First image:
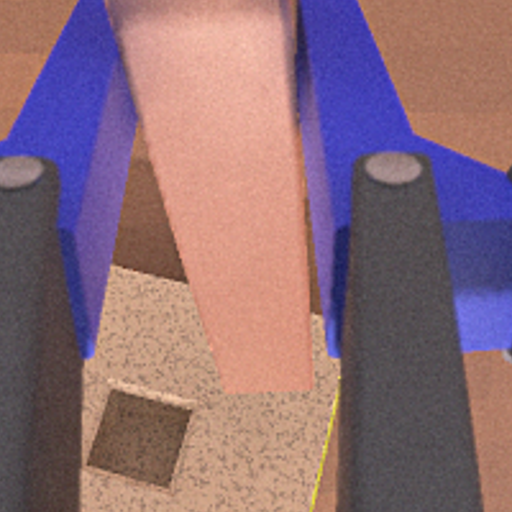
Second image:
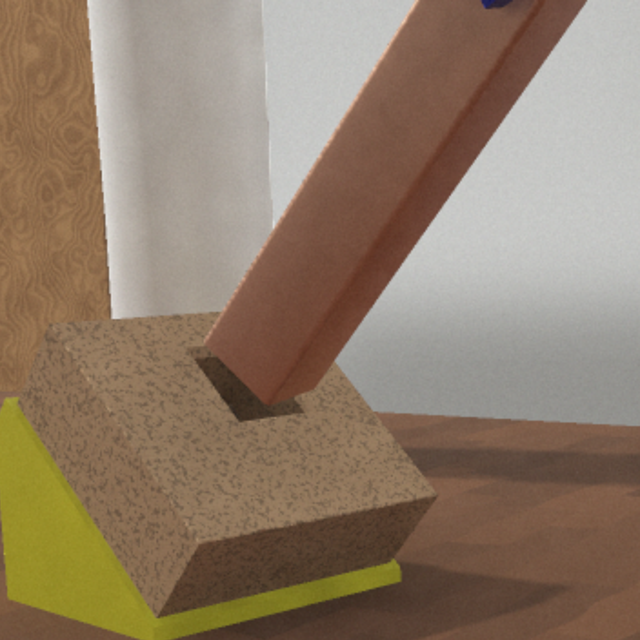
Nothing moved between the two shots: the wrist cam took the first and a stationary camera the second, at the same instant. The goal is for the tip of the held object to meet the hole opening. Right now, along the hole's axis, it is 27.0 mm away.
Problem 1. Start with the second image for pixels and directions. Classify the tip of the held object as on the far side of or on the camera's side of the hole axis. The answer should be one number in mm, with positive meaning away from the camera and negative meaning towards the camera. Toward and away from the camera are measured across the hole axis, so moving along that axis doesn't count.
-33
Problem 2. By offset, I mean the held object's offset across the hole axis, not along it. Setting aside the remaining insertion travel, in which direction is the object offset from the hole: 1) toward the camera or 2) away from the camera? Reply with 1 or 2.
1
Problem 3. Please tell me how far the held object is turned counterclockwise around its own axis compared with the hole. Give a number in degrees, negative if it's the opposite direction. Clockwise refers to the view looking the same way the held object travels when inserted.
15
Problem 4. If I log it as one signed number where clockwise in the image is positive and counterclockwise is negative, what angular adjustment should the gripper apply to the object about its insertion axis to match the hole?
15°
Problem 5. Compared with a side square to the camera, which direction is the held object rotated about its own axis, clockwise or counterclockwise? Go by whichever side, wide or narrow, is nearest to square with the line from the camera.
Clockwise
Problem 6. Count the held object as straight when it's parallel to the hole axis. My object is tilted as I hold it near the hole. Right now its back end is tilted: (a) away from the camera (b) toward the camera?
a
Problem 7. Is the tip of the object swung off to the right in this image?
No.
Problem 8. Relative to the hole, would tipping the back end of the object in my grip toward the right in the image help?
No
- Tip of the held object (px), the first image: (267, 350)
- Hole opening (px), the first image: (138, 435)
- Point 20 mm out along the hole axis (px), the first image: (131, 413)
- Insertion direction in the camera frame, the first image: [-0.04, 0.62, 0.78]
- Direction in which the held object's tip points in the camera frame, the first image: [0.08, 0.64, 0.76]
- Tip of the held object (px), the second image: (260, 365)
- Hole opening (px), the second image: (252, 380)
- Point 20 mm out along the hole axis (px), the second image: (287, 316)
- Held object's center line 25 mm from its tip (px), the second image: (321, 272)
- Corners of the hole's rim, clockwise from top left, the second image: (196, 352), (263, 346), (308, 406), (241, 415)
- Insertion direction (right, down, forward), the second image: [-0.42, 0.60, 0.68]
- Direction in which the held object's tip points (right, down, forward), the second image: [-0.50, 0.62, 0.60]
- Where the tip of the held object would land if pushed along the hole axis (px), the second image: (211, 453)
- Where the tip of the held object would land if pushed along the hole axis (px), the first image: (262, 387)
